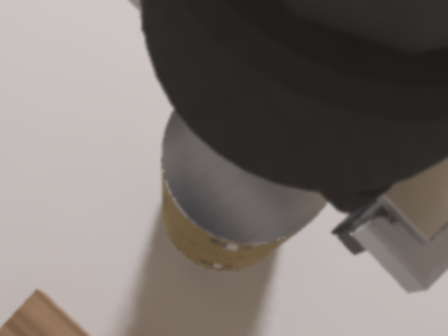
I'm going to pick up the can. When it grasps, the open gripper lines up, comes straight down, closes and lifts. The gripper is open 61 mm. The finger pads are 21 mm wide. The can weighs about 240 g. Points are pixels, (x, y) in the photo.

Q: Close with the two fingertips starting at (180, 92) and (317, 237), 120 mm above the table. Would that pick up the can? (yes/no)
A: yes
